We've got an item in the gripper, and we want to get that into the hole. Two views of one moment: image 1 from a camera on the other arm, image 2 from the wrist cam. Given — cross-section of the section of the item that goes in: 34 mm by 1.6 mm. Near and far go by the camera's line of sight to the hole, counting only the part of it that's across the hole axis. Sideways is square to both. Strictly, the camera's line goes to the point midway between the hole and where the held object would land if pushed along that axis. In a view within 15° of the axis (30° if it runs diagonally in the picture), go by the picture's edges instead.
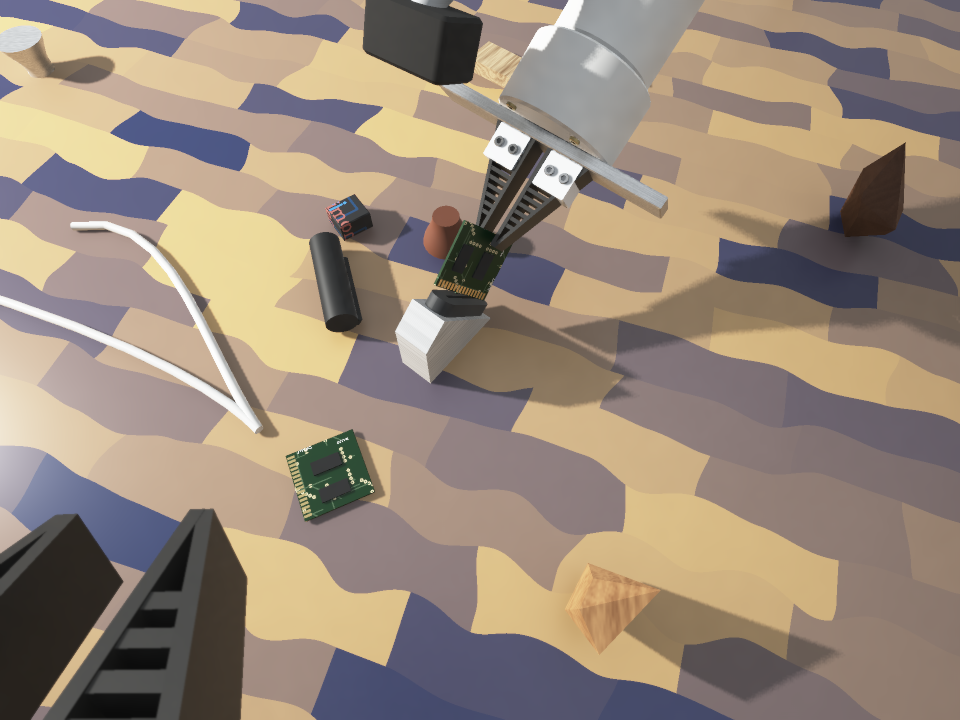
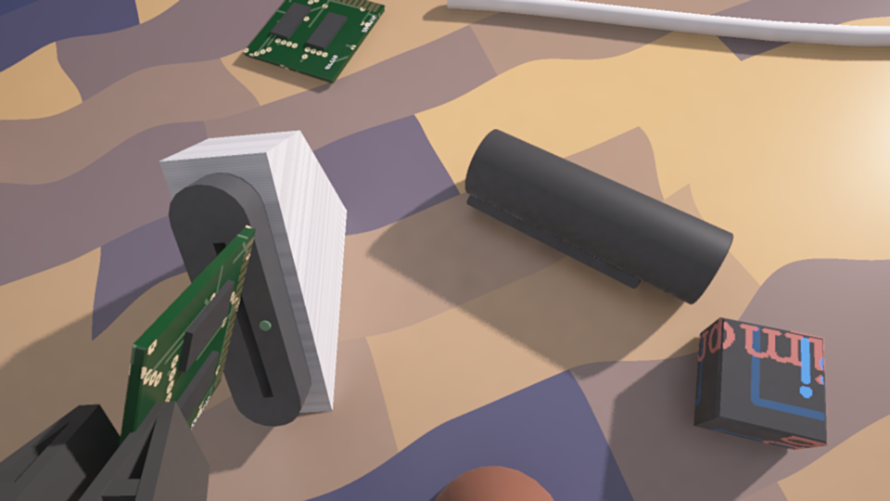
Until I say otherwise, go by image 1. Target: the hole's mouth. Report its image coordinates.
(461, 297)
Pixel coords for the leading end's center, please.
(459, 293)
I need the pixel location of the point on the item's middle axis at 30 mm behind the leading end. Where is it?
(486, 238)
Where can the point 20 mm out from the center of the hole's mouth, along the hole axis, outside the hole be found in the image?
(480, 263)
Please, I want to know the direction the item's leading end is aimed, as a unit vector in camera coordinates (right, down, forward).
[-0.44, 0.85, 0.28]
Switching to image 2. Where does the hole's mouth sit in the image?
(245, 326)
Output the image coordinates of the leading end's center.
(233, 308)
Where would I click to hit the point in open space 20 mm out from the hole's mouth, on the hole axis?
(191, 399)
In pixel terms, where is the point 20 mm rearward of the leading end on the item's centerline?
(180, 381)
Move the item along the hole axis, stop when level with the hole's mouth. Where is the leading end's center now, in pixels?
(238, 302)
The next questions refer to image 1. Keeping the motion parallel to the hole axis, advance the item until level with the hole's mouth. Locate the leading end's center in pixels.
(457, 296)
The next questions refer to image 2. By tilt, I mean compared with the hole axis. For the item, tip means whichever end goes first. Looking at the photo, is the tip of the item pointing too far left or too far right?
It's pointing too far left.
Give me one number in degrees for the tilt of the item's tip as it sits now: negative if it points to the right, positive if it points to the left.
+2°
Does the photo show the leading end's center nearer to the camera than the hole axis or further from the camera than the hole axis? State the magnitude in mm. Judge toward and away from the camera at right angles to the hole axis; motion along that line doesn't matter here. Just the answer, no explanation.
nearer, 3.7 mm
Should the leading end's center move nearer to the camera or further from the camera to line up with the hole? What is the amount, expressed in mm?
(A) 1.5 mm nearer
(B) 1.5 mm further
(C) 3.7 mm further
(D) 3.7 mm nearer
C
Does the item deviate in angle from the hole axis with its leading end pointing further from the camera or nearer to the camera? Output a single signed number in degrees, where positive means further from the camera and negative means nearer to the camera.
2
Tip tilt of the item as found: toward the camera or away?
As found, the tip is tilted 2° away from the camera.
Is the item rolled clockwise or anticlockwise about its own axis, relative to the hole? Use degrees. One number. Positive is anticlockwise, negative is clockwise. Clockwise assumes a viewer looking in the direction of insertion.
-26
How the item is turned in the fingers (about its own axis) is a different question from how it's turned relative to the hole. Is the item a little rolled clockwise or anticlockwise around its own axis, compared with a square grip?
clockwise
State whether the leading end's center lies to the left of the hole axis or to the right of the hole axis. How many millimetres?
left, 3.7 mm
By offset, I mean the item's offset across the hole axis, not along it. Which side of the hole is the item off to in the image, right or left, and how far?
Left, 3.7 mm
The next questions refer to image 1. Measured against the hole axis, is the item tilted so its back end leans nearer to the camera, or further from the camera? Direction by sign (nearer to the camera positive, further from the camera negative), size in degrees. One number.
-1
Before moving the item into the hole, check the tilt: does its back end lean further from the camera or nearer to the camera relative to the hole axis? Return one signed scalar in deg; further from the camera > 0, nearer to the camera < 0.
1
